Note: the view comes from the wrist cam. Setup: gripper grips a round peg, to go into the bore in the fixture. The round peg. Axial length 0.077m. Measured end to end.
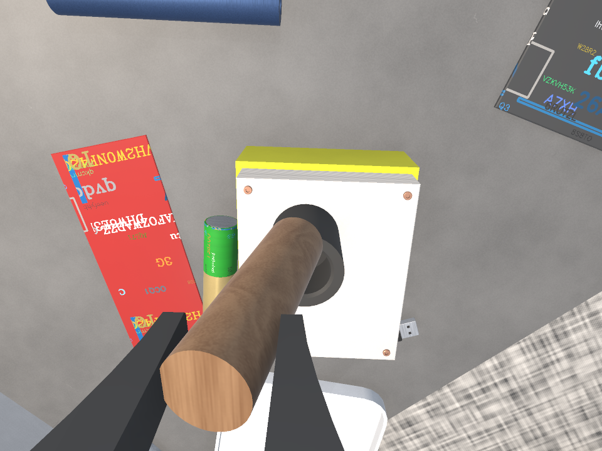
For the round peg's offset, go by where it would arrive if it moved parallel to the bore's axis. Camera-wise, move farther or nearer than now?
Farther

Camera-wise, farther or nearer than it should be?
Nearer

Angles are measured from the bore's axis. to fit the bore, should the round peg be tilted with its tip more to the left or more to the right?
left

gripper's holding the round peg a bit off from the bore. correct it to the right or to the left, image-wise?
to the right
